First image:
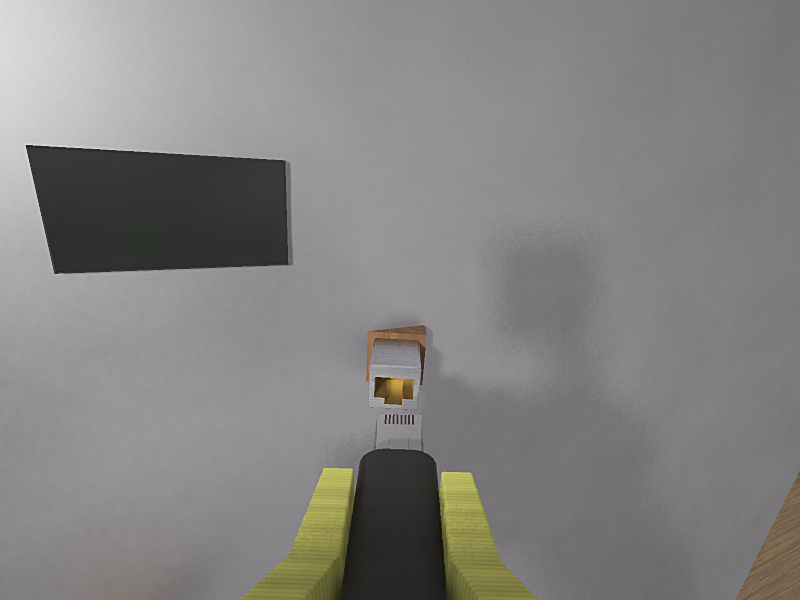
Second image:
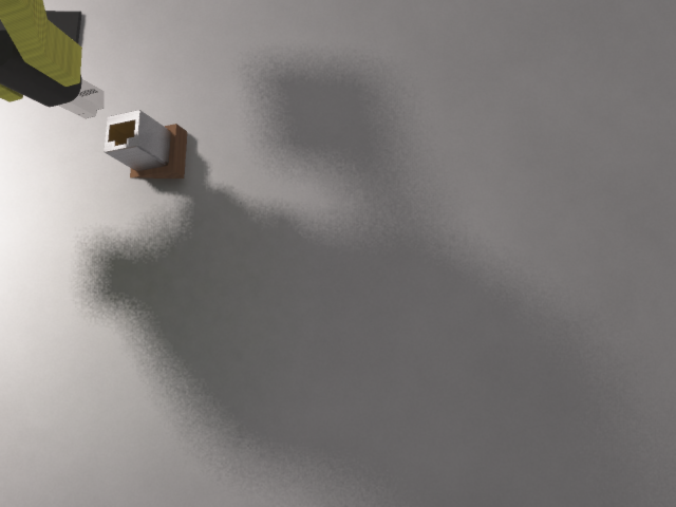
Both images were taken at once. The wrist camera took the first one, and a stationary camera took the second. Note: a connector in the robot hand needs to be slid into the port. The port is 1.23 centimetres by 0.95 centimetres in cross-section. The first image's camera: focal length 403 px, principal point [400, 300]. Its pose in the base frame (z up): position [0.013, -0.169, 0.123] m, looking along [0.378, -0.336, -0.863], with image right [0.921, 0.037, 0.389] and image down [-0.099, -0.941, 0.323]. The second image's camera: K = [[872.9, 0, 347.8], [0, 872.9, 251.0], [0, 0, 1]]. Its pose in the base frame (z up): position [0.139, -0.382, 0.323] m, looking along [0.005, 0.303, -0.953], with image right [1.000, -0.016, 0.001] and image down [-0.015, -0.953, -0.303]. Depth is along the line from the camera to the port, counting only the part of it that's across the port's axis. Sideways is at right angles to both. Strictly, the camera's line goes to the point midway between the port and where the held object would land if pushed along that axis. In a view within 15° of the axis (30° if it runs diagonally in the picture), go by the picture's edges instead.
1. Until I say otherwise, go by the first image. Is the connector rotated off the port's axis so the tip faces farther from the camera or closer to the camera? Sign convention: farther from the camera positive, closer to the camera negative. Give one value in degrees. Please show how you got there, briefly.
If it were straight, the connector would be seen about 36° from end-on
It's seen about 41° from end-on
Its rear end leans 41 - 36 = 5° farther from the camera, so its tip points closer to the camera
So: -5
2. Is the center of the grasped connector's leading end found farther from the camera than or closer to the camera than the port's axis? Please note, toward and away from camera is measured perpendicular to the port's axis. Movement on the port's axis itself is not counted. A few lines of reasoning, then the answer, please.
The first image: tip at [399, 423], port at [394, 388]
The second image: tip at [91, 103], port at [121, 131]
Let g be the gap along the axis, d the offset away from the first image's camera, and s the offset to the right in the first image
s ≈ 1.9 mm
In the first image it looks 9.0 mm out along the axis: 0.52 g + 0.85 d - 0.01 s = 9.0
In the second image it looks 13.9 mm out along the axis: 0.72 g - 0.42 d - 0.56 s = 13.9
Solving: g = 19.9 mm, d = -1.6 mm
So: Closer
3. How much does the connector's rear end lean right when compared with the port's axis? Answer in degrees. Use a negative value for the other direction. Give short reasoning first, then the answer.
Tip at [399, 423]
30 mm back along its center line: [396, 529]
If it were straight, that would be at [396, 519]
The difference has a component of 0.1 px left
At about 5.15 px/mm, that's 0.1 / 5.15 = 0.0 mm
Its rear end leans asin(0.0 / 30) = 0° that way
So: 0
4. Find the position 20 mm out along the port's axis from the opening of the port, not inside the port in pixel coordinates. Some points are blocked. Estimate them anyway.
[391, 428]
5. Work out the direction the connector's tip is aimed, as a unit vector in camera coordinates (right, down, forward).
[0.02, -0.41, 0.91]
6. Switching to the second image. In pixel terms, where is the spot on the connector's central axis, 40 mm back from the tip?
[7, 59]
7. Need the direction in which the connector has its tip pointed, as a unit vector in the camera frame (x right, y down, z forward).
[0.40, 0.20, 0.89]
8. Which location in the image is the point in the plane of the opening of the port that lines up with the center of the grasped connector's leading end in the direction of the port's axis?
[126, 126]
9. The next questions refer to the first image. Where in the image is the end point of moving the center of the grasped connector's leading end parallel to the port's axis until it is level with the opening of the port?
[400, 383]
